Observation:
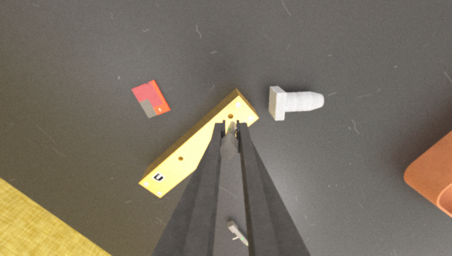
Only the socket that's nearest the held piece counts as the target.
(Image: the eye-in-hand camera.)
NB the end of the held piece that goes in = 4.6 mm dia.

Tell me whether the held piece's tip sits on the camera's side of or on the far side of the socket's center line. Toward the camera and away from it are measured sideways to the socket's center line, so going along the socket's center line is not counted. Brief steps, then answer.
Tip at [232, 123], socket at [230, 116]
Gap along the axis ≈ 24.0 mm
Pushed straight in, it lands at [231, 113]
Its miss has a component of 3.1 px towards the camera
Scale that way ≈ 1.05 px/mm
Offset = 3.1 / 1.05 = 3.0 mm
Answer: Camera's side
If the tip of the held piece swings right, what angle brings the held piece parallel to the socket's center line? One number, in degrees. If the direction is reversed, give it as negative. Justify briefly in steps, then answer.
Tip at [232, 123]
50 mm back along its center line: [227, 149]
If it were straight, that would be at [238, 160]
The difference has a component of 9.0 px left
At about 1.88 px/mm, that's 9.0 / 1.88 = 4.8 mm
Its tail end leans asin(4.8 / 50) = 6° that way, so its tip points right
Answer: -6
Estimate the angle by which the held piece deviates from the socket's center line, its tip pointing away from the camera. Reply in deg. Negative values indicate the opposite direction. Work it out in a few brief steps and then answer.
Tip at [232, 123]
50 mm back along its center line: [227, 149]
If it were straight, that would be at [238, 160]
The difference has a component of 12.0 px towards the camera
At about 1.59 px/mm, that's 12.0 / 1.59 = 7.5 mm
Its tail end leans asin(7.5 / 50) = 9° that way, so its tip points away from the camera
Answer: 9
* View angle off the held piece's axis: 16 deg
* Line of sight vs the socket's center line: 21 deg
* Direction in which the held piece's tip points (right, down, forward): [0.06, -0.29, 0.95]
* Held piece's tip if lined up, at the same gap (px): [232, 127]
